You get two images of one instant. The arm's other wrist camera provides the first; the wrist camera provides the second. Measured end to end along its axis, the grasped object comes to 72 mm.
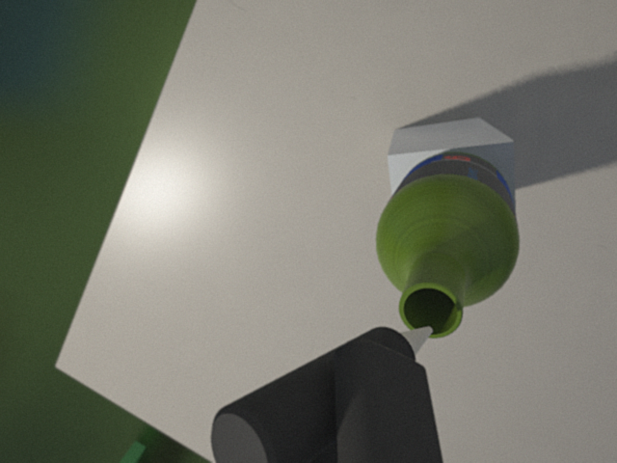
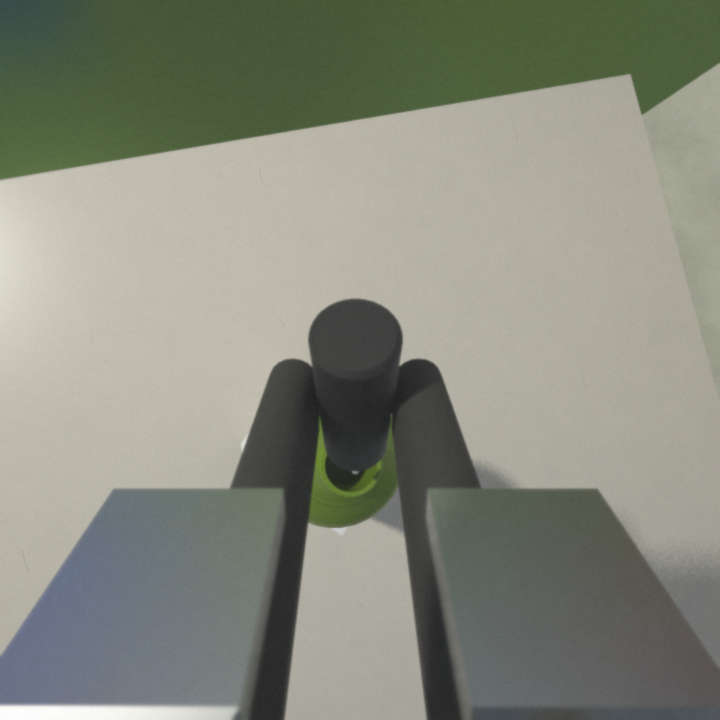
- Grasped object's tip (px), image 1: (429, 330)
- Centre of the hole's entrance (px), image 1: (429, 311)
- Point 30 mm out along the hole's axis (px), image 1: (417, 372)
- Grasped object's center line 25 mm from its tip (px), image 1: (385, 358)
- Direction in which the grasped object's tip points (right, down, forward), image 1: [0.62, -0.10, 0.78]
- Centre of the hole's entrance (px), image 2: (351, 465)
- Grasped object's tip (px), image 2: (355, 470)
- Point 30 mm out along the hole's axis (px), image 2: (364, 473)
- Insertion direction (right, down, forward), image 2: [-0.11, 0.13, 0.98]
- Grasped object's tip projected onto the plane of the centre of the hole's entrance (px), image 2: (351, 468)
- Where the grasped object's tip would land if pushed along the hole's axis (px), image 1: (432, 313)
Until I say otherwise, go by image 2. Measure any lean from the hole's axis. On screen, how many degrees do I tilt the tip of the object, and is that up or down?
21°, up
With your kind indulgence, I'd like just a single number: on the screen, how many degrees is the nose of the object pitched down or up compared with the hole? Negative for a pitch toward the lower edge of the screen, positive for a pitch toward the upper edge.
-21°
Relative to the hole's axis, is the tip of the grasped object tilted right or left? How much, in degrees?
6 degrees right
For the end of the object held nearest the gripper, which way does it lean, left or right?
left
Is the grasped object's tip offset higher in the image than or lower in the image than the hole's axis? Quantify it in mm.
0.9 mm lower
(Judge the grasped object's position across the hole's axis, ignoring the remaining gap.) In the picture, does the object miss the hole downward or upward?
It misses downward in the picture.
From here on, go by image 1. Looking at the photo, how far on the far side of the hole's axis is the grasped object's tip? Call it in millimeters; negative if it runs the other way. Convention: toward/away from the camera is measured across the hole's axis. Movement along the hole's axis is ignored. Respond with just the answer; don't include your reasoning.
0.4
